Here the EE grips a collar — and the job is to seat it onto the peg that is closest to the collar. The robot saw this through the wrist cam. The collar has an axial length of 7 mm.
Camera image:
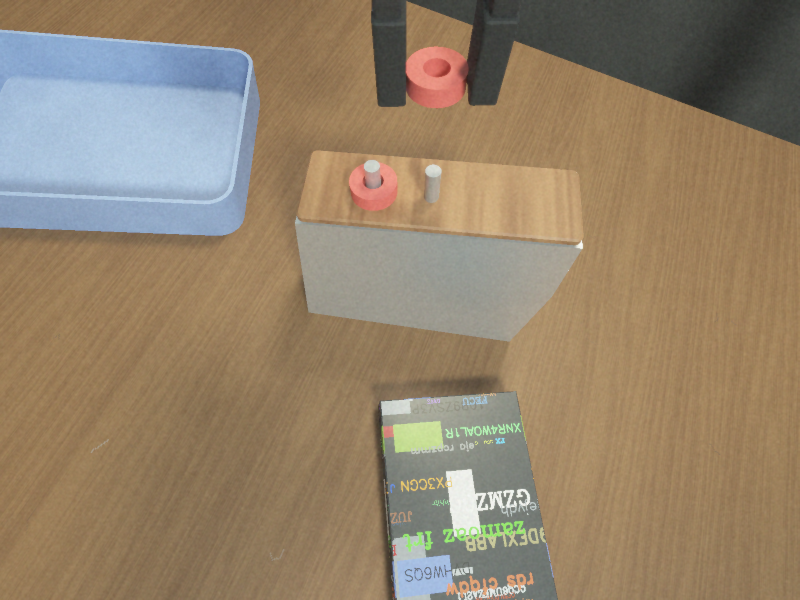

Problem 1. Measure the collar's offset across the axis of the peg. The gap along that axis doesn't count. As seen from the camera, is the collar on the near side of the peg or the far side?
far
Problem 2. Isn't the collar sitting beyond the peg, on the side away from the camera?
Yes
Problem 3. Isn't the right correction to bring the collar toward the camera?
Yes
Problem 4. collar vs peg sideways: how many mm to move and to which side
1.5 mm, right
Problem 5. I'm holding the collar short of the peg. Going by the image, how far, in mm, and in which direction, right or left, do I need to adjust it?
1.5 mm, right
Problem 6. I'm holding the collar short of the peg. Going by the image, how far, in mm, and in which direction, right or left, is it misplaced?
1.5 mm, left
